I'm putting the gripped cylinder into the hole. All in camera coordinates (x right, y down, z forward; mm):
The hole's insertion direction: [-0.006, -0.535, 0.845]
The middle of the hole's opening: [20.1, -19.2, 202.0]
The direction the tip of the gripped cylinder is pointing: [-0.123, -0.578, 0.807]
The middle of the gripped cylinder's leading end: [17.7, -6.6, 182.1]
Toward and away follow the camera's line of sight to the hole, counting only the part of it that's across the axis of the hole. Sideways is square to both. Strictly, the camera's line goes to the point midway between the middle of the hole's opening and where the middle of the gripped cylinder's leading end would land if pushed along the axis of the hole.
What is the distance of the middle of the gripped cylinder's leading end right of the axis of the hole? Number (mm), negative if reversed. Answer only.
-2.5
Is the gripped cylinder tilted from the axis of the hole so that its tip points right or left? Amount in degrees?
left, 6°
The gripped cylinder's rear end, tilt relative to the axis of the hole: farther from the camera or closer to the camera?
farther
